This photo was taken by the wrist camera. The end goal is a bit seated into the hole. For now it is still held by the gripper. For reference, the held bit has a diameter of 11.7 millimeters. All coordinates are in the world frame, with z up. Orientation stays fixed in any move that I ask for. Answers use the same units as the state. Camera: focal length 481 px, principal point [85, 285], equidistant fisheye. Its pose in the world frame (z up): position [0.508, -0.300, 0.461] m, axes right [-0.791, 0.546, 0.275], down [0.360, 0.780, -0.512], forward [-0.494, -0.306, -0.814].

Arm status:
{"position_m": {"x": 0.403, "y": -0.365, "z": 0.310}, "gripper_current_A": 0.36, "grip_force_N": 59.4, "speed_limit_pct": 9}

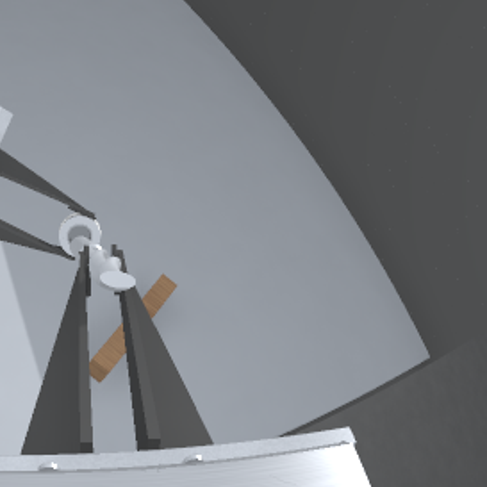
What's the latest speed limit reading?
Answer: 9%
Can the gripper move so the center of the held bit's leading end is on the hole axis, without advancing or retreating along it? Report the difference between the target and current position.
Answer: {"x": -0.001, "y": -0.002, "z": 0.002}
